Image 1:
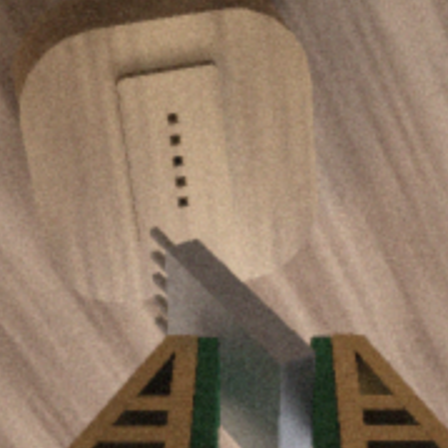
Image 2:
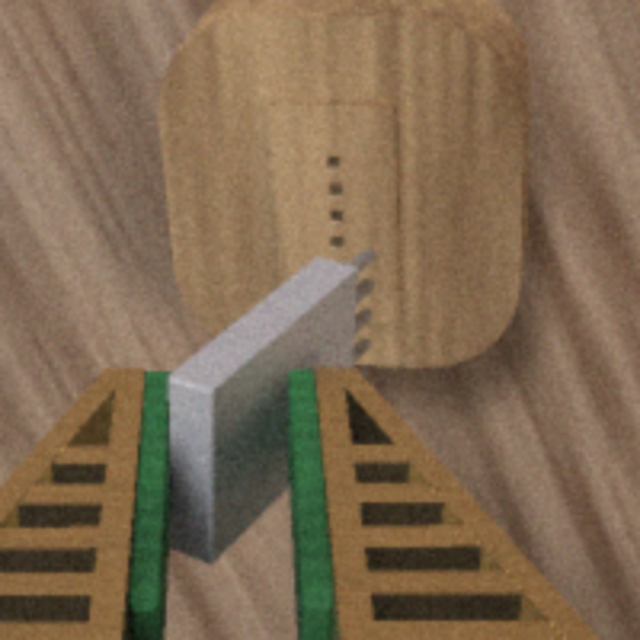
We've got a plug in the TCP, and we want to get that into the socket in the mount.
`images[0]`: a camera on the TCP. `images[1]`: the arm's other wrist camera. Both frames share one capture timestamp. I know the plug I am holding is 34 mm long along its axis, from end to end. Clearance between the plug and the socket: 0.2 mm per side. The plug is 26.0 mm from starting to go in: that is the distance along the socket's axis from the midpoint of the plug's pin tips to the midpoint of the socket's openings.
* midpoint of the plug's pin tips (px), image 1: (156, 276)
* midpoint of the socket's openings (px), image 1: (178, 161)
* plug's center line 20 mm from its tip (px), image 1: (233, 357)
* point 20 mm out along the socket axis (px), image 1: (203, 228)
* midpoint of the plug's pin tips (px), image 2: (367, 313)
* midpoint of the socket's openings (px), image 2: (336, 217)
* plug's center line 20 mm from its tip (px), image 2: (270, 401)
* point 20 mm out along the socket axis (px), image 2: (306, 300)
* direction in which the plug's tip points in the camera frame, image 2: [0.53, -0.40, 0.75]
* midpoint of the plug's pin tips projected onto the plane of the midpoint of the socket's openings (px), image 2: (399, 202)
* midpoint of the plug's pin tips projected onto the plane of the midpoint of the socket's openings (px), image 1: (129, 183)
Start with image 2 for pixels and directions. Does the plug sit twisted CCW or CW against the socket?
It sits twisted 4° CW.
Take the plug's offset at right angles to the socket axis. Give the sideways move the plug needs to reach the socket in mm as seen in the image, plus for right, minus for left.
-6.6 mm
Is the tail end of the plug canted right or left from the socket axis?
left
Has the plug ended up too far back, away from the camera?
No
